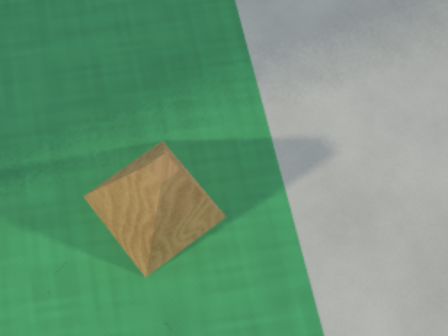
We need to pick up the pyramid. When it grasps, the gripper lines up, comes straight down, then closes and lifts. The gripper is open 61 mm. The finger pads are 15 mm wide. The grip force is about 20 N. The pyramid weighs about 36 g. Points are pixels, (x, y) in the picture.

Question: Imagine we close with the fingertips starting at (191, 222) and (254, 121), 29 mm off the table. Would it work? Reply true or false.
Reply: false
